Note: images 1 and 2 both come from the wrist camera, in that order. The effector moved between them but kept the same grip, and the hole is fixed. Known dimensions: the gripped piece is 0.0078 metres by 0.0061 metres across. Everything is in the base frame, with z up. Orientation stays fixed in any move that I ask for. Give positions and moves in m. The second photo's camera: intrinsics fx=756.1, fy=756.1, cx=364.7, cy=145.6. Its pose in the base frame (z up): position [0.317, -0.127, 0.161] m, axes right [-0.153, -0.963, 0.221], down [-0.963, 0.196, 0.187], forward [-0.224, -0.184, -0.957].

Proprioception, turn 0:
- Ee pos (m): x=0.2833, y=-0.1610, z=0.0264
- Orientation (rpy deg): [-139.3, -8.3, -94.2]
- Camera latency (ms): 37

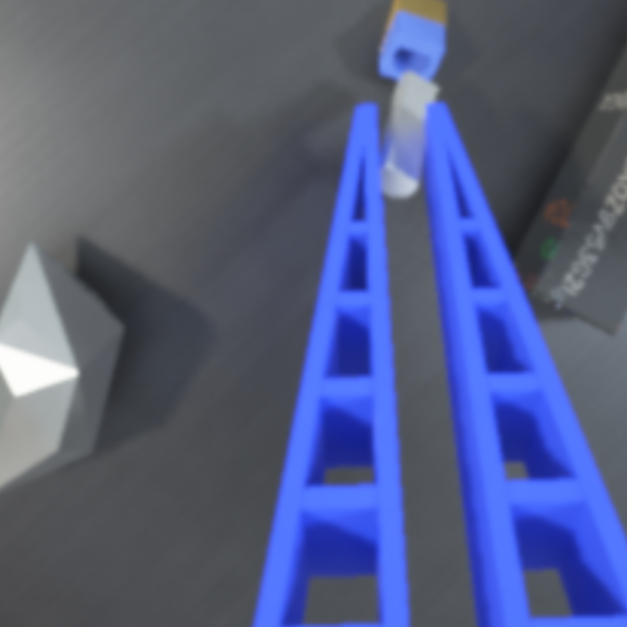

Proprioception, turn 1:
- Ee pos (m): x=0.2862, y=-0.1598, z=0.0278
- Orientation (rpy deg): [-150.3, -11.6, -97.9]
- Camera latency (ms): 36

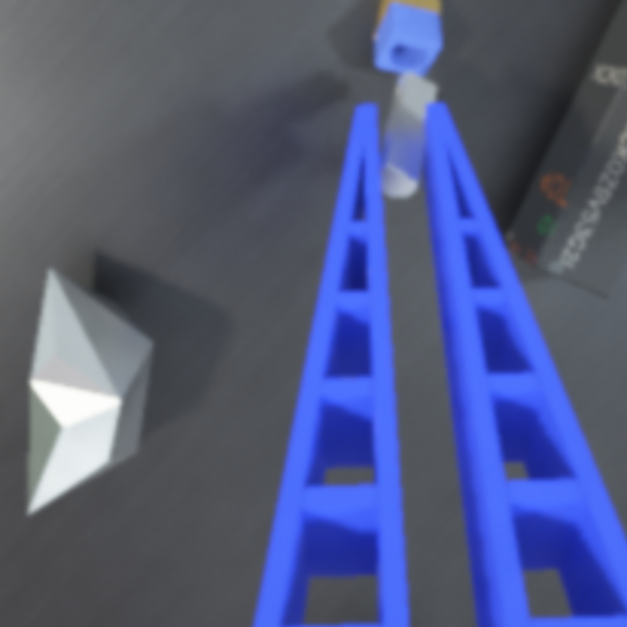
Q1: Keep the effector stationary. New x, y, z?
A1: x=0.2862, y=-0.1598, z=0.0278
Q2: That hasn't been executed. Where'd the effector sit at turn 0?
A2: x=0.2833, y=-0.1610, z=0.0264
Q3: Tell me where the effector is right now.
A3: x=0.2862, y=-0.1598, z=0.0278
